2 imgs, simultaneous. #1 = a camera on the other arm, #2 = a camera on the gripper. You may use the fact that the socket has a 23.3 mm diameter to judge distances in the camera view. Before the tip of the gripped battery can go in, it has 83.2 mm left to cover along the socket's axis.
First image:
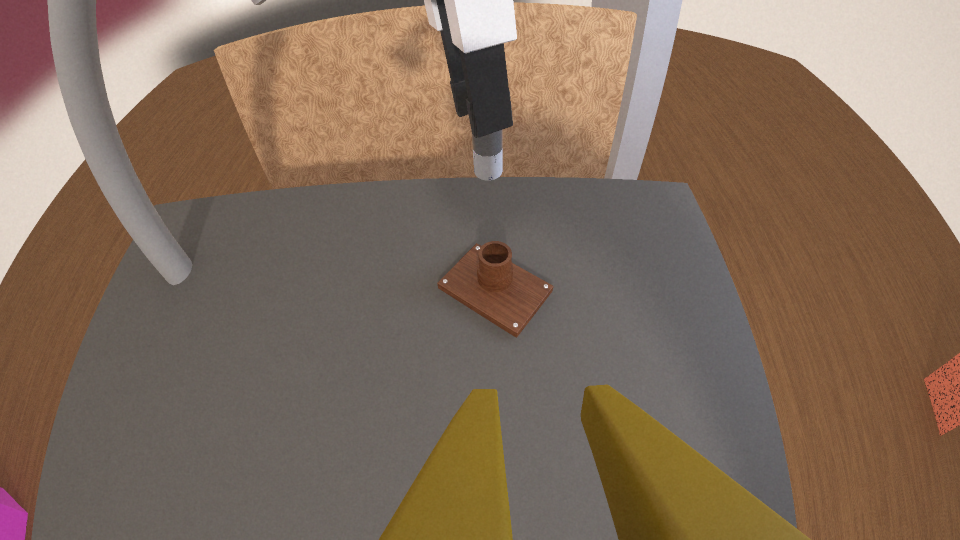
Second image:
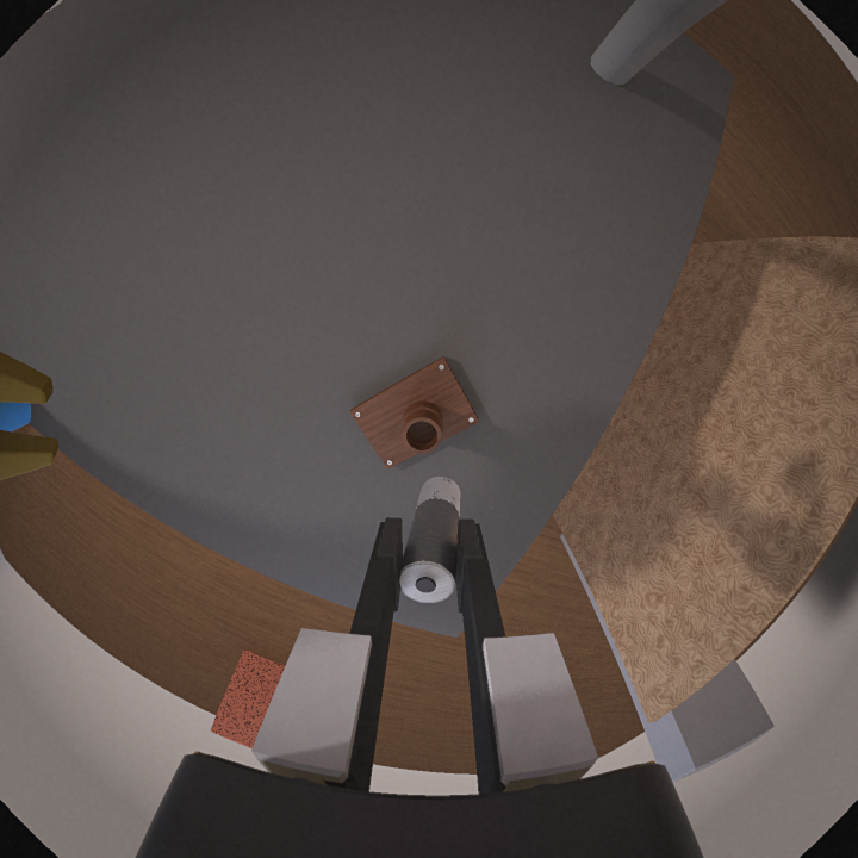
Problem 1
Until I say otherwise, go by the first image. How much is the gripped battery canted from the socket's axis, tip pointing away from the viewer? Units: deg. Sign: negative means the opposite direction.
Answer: 7
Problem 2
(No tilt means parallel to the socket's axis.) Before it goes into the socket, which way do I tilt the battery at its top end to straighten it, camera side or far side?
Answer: Far side
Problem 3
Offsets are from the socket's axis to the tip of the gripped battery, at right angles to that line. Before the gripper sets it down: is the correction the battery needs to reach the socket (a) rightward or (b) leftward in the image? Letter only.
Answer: a
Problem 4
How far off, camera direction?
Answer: 10.4 mm too far from the camera.
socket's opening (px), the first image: (495, 253)
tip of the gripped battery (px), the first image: (488, 170)
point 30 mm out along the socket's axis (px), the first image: (495, 229)
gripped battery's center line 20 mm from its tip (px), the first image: (487, 150)
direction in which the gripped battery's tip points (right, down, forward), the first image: [0.05, 0.51, 0.86]
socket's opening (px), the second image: (421, 436)
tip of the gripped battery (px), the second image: (440, 493)
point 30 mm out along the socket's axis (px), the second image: (420, 452)
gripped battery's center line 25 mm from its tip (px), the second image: (436, 518)
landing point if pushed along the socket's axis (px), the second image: (437, 435)
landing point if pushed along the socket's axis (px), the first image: (489, 244)
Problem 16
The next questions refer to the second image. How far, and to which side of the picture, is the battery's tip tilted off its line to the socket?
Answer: 6° to the right
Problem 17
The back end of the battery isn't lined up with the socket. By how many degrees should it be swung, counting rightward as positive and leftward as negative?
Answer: +6°
